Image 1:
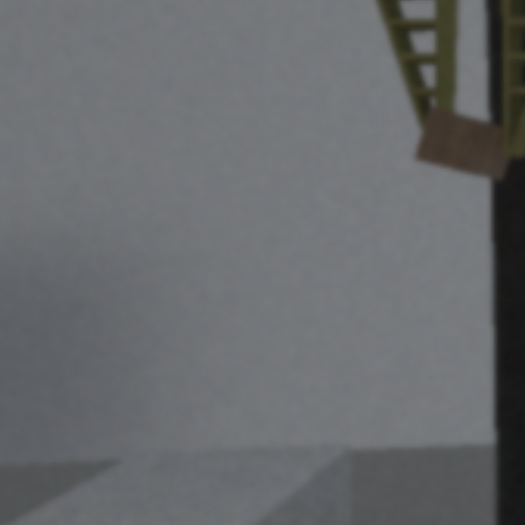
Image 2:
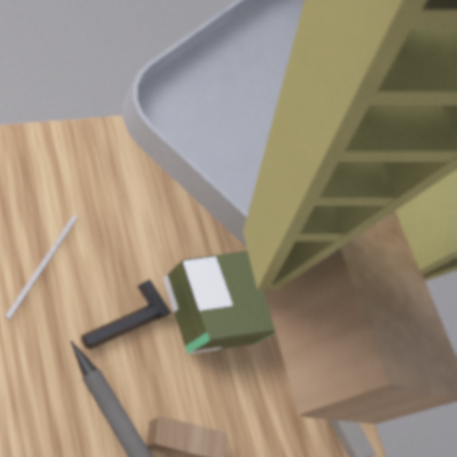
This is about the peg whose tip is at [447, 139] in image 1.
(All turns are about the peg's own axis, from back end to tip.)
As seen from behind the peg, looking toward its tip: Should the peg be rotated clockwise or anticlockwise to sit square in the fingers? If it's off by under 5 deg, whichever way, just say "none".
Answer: Clockwise
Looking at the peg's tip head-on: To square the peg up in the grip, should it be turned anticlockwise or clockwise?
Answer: Anticlockwise
